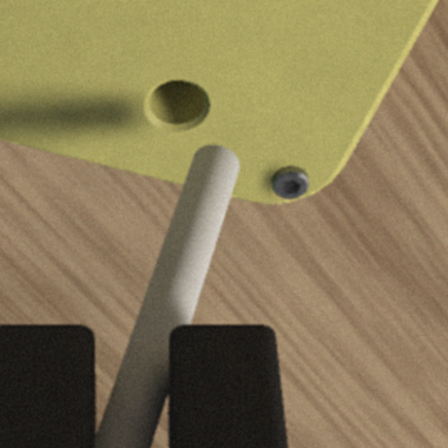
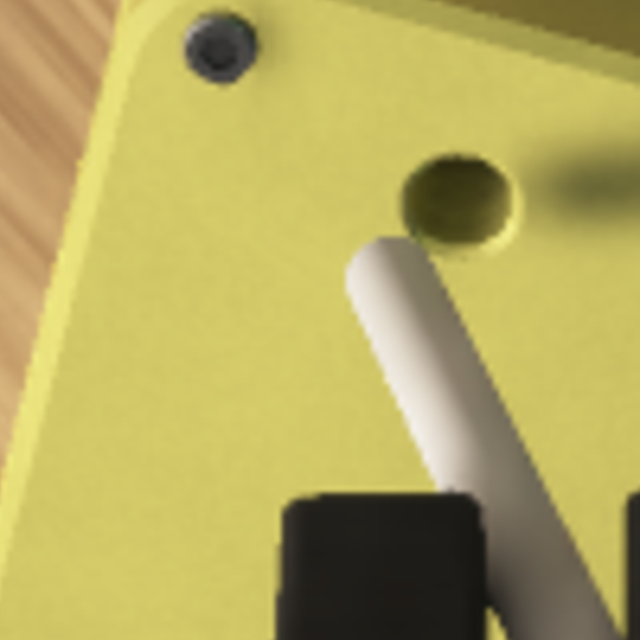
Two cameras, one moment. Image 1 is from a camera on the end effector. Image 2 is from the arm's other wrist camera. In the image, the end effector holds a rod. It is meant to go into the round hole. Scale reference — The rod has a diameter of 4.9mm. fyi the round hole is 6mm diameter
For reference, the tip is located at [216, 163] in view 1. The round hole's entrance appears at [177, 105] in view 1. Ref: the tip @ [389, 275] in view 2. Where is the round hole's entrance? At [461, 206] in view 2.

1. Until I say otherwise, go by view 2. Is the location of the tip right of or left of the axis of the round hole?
Left
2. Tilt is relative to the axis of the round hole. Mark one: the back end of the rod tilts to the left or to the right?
right
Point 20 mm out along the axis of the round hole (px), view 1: [180, 235]
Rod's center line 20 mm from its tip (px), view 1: [171, 297]
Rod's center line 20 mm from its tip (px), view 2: [478, 460]
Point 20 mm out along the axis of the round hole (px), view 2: [458, 384]
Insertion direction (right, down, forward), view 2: [-0.07, -0.56, 0.83]
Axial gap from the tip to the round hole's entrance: 9 mm
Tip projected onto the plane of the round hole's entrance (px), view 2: [393, 201]
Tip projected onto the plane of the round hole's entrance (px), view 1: [213, 109]
